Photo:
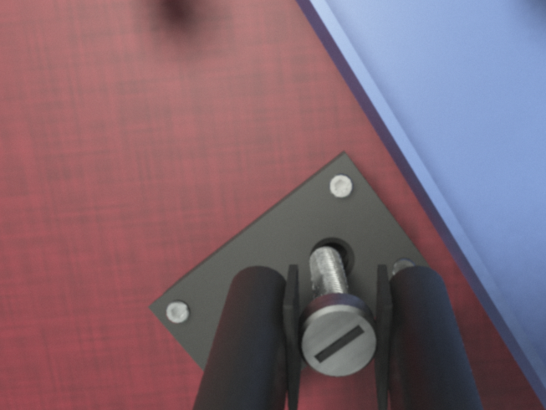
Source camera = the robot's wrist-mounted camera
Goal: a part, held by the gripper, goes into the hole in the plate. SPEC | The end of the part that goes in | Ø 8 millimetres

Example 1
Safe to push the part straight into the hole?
No. Tilt the part's back end 4° to the left and 10° toward the top of the picture, pivoting on its leading end. Shift the part 0.2 cm to the right. Then push it straight in.
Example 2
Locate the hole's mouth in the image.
(332, 259)
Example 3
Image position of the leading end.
(325, 261)
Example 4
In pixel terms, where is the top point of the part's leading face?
(325, 246)
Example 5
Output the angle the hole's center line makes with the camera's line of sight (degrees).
11°
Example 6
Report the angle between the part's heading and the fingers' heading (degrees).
7°
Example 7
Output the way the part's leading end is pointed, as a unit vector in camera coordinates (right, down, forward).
[-0.08, -0.39, 0.92]
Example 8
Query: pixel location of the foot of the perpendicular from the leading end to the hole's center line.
(332, 260)
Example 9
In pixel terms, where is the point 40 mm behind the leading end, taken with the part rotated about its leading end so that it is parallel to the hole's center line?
(321, 303)
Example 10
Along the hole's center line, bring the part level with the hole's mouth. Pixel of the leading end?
(325, 260)
